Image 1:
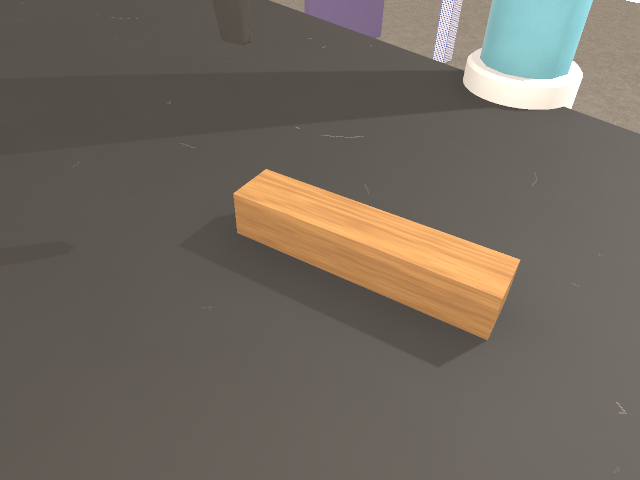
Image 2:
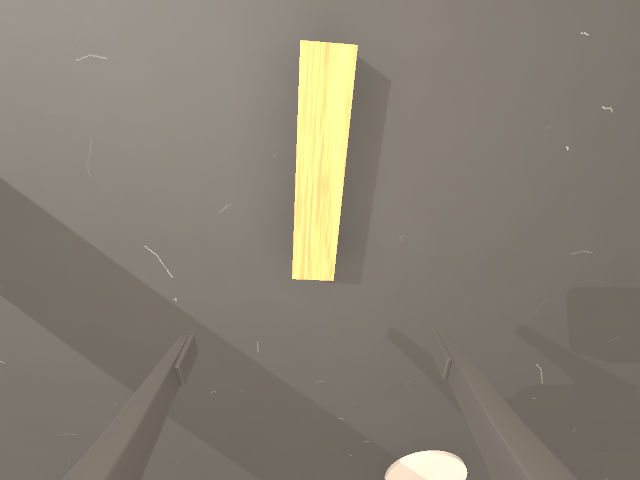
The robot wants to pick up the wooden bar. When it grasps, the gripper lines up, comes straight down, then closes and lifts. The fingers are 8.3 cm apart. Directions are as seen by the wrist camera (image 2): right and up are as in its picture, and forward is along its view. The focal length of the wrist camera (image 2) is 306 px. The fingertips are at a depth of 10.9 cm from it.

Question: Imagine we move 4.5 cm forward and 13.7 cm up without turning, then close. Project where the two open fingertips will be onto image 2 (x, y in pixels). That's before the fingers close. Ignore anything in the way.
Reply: (233, 40) and (397, 40)

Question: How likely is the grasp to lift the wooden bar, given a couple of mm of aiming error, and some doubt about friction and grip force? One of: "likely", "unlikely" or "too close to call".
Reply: too close to call

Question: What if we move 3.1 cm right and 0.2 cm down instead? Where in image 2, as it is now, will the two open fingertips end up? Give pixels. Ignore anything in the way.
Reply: (284, 349) and (515, 343)

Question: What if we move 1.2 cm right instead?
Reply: (229, 343) and (461, 337)
